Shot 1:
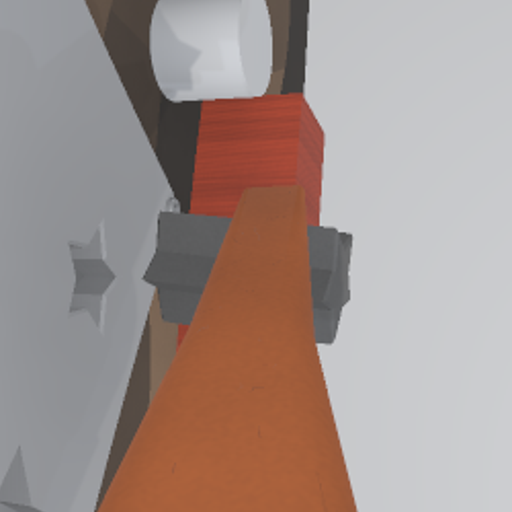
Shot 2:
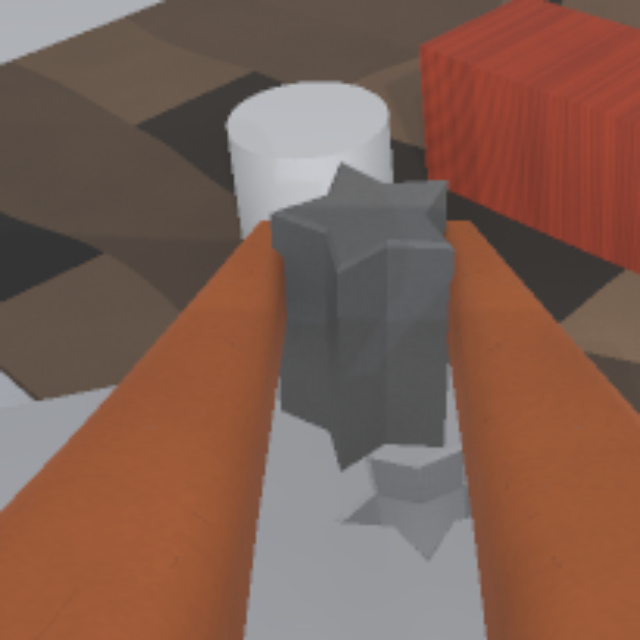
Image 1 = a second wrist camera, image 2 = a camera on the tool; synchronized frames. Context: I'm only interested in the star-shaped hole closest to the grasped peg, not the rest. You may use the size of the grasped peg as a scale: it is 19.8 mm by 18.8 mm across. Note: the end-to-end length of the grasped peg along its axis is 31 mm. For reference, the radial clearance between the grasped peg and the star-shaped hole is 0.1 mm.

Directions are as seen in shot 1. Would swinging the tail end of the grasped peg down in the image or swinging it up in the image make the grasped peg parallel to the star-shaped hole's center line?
Up

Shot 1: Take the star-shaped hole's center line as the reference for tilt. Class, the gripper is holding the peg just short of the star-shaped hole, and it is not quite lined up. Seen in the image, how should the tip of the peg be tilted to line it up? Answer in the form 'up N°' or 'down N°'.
down 5.6°

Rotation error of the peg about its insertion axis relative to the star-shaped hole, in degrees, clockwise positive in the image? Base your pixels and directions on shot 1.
+20.2

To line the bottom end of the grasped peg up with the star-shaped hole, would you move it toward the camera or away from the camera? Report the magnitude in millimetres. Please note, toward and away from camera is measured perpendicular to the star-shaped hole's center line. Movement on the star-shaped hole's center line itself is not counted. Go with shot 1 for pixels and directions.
Away, 4.9 mm

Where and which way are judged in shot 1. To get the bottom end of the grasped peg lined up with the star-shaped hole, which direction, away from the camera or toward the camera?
Away

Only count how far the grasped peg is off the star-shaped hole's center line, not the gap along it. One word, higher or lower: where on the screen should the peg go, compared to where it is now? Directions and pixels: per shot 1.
lower

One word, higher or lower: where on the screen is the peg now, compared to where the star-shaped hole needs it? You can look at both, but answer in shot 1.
higher
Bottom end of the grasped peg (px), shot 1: [166, 262]
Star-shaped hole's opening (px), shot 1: [93, 277]
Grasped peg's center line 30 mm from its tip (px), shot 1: [332, 281]
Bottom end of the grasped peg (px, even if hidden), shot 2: [369, 414]
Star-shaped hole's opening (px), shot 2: [421, 495]
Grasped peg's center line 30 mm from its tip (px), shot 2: [370, 221]
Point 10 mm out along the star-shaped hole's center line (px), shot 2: [417, 442]
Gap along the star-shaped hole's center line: 17.5 mm
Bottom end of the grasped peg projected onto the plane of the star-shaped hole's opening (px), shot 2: [379, 509]
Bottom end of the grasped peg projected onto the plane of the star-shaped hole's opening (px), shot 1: [80, 261]

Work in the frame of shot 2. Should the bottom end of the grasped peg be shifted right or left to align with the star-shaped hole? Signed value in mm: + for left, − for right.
-5.4

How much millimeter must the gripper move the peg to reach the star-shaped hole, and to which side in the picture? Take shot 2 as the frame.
5.4 mm to the right
